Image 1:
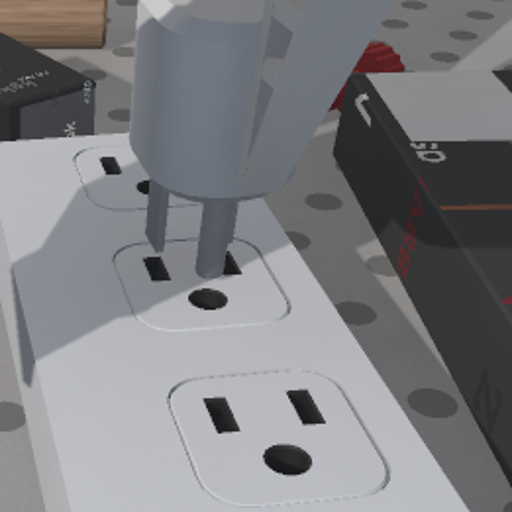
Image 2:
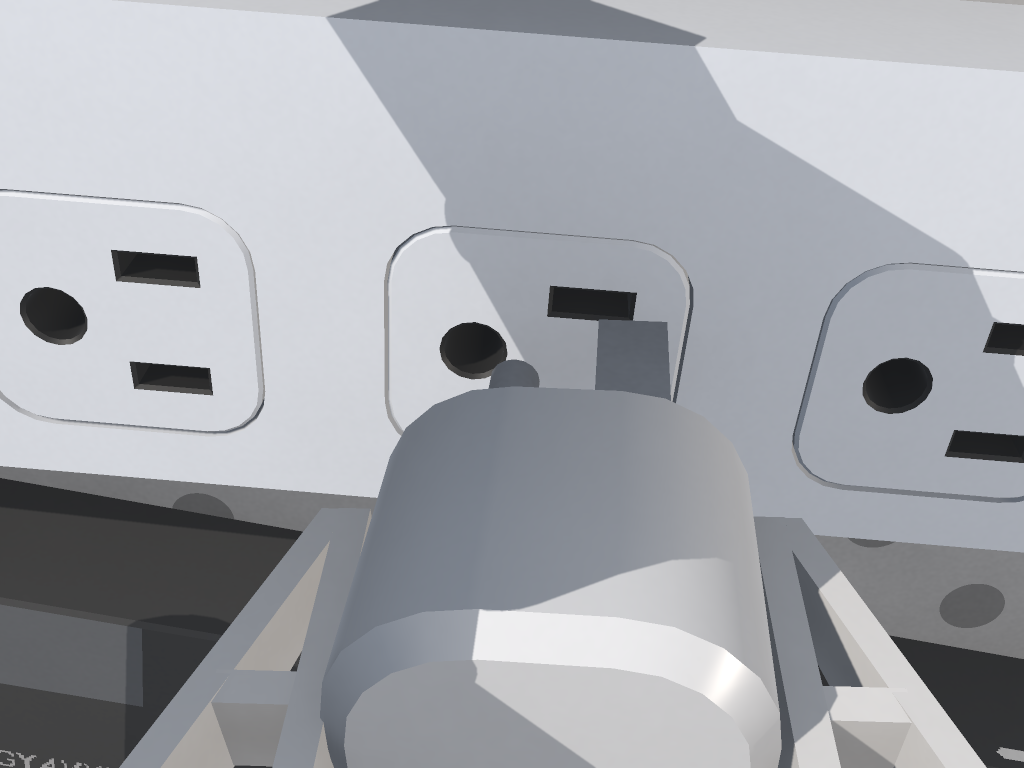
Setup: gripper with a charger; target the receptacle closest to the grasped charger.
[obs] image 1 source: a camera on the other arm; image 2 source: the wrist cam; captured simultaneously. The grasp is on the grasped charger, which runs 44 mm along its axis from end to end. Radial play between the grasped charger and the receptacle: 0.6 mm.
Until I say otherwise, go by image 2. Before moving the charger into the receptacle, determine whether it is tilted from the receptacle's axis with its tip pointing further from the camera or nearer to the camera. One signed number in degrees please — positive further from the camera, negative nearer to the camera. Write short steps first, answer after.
If it were straight, the charger would be seen about 34° from end-on
It's seen about 34° from end-on
Its tail end leans 34 - 34 = 0°
So: 0
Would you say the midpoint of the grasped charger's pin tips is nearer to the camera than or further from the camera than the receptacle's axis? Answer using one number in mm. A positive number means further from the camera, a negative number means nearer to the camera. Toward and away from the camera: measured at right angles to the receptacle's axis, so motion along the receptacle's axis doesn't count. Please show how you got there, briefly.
Image 2: tip at [576, 379], receptacle at [533, 356]
Image 1: tip at [197, 255], receptacle at [199, 281]
Let g be the gap along the axis, d the offset away from image 2's camera, and s the offset to the right in image 2
s ≈ 4.3 mm
In image 2 it looks 2.0 mm out along the axis: 0.55 g + 0.84 d - 0.03 s = 2.0
In image 1 it looks 4.4 mm out along the axis: 0.86 g + 0.18 d + 0.48 s = 4.4
Solving: g = 2.5 mm, d = 0.9 mm
So: 0.9
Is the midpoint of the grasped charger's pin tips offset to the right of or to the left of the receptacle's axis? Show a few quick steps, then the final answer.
Tip at [576, 379], receptacle at [533, 356]
Gap along the axis ≈ 2.6 mm
Pushed straight in, it lands at [576, 365]
Its miss has a component of 43.6 px to the right
Scale that way ≈ 10.16 px/mm
Offset = 43.6 / 10.16 = 4.3 mm
So: right
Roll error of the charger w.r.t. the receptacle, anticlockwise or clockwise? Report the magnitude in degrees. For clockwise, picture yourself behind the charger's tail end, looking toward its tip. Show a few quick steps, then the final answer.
Across its tip, its midline runs from [491, 376] to [661, 383]
Matched to the receptacle, that would run from [491, 371] to [660, 388]
So it's rolled about 4° anticlockwise
So: anticlockwise, 4°
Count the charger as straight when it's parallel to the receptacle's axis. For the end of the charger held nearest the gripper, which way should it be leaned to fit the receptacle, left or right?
right
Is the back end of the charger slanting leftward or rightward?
It slants leftward.
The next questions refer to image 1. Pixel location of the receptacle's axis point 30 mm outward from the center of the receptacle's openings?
[219, 111]
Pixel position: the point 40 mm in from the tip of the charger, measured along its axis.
[227, 20]
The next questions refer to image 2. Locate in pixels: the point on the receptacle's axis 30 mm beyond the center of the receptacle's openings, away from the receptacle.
[516, 572]
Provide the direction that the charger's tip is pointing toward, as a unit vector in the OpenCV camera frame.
[0.09, -0.56, 0.82]
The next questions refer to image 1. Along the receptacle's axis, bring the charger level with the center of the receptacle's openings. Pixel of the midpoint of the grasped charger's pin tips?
[196, 268]
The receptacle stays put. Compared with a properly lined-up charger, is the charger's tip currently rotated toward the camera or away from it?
The tip is rotated 2° away from the camera.
